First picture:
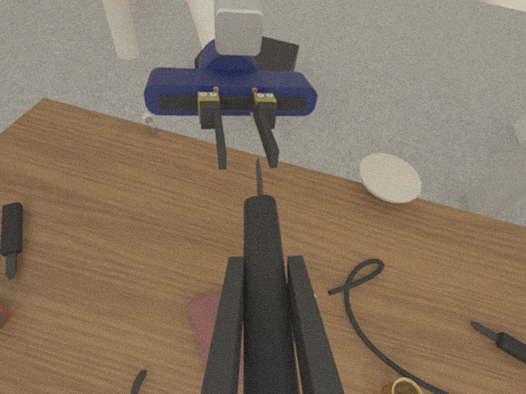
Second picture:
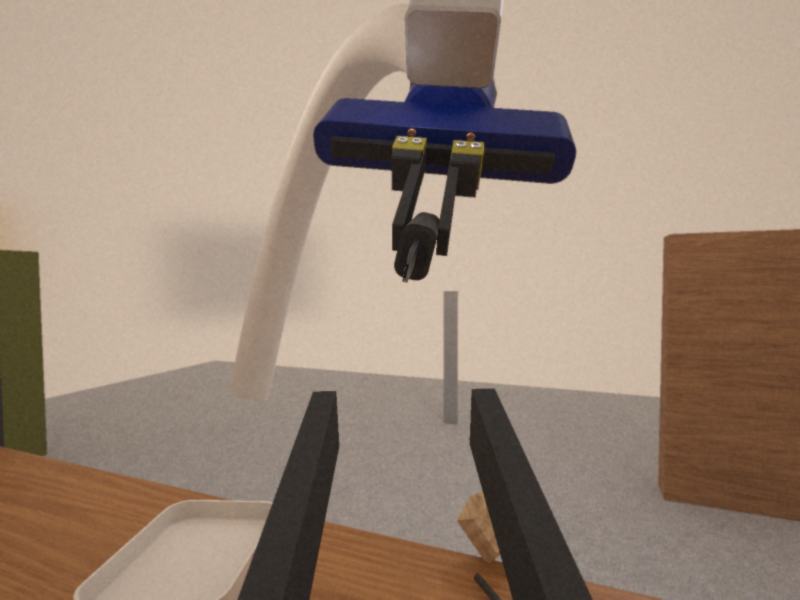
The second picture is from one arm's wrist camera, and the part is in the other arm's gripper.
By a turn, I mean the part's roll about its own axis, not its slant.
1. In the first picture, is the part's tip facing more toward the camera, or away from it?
away
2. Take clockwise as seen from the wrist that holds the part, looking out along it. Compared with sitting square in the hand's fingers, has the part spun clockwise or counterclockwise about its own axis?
counterclockwise
